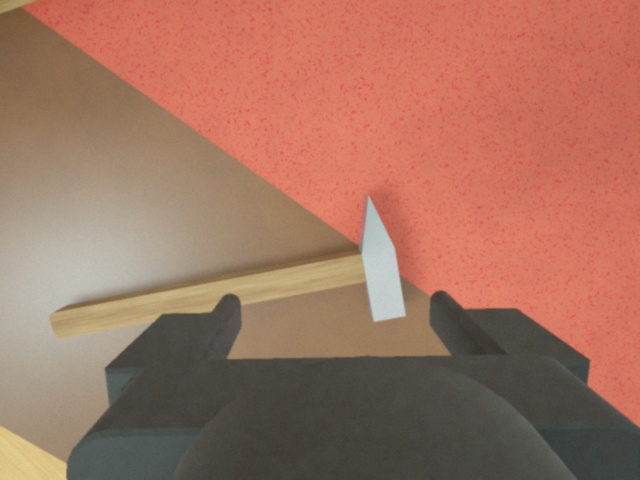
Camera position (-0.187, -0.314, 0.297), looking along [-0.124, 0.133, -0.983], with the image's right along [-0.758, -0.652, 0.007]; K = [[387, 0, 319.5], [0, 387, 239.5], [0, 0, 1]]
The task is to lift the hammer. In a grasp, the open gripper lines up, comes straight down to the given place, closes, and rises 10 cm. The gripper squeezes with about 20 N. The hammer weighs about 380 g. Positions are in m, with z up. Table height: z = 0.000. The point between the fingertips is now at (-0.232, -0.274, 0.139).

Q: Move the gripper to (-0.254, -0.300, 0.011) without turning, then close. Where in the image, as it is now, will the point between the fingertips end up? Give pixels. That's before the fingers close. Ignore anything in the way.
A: (371, 242)

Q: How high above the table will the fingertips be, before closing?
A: 0.011 m

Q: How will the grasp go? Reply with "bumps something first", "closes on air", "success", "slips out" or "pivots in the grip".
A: success
